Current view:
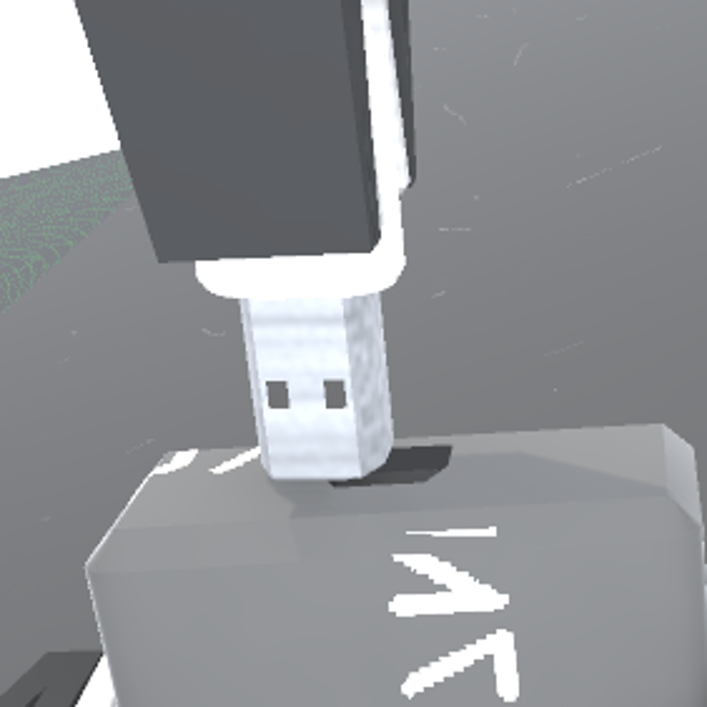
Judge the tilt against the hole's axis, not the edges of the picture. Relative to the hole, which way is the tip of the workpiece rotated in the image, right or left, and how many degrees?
Left, 2 degrees
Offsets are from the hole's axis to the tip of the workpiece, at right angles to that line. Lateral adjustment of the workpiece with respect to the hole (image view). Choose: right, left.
Right
